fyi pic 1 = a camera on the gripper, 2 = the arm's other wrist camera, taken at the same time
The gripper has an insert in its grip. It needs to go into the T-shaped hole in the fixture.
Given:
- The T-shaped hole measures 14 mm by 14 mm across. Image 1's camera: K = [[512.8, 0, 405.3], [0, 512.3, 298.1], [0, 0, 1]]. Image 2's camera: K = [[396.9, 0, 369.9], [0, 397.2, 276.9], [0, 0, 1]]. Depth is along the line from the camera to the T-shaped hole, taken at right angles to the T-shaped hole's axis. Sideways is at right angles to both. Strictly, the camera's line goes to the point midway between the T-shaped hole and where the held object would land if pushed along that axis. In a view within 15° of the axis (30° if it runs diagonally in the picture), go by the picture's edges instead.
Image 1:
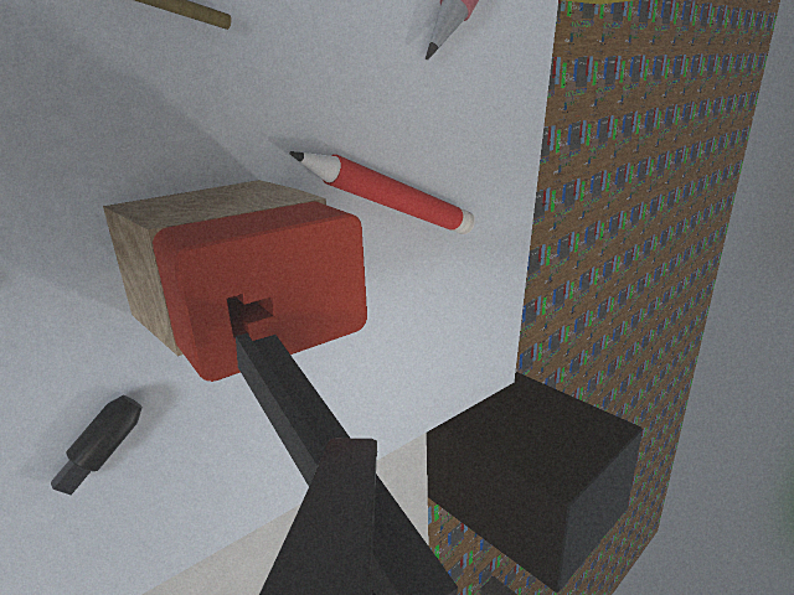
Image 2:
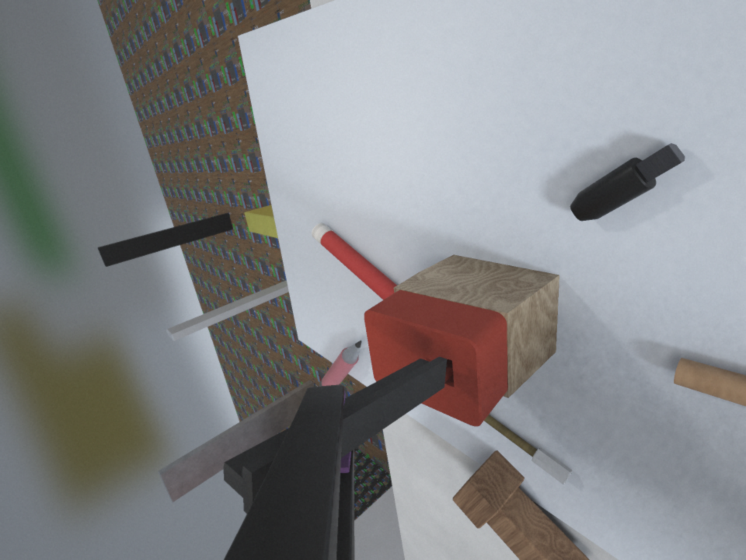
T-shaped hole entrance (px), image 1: (252,312)
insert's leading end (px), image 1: (255,344)
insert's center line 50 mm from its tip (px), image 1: (333,461)
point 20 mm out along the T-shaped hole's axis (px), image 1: (278,335)
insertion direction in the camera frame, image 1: [-0.60, -0.31, 0.74]
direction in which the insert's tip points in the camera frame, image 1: [-0.57, -0.52, 0.63]
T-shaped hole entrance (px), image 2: (438,369)
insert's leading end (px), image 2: (433,368)
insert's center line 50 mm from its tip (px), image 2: (351,416)
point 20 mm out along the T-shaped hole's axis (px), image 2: (412,394)
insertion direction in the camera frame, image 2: [0.66, -0.37, 0.66]
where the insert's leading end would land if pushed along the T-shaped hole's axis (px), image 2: (444,358)
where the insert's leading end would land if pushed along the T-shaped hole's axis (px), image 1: (245,335)

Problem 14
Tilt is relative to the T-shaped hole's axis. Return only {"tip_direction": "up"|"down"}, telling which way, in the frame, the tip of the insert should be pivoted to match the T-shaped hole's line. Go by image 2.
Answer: {"tip_direction": "up"}

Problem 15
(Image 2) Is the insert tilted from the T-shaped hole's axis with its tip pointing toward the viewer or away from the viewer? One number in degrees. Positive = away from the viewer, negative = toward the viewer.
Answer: 12

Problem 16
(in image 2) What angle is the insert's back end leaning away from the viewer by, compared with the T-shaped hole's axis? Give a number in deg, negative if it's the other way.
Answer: -12

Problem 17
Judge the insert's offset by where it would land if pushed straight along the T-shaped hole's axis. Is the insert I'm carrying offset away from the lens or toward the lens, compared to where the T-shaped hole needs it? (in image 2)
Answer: It's offset toward the lens.

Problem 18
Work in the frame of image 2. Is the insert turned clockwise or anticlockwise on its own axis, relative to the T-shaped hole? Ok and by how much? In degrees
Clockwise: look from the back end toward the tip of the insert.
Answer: clockwise, 1°

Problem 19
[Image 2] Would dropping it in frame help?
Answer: Yes

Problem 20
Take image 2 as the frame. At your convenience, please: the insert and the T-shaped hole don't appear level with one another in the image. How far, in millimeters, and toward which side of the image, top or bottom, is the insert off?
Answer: Toward the top, 2.0 mm

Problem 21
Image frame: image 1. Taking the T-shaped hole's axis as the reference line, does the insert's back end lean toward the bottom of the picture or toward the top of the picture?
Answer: down
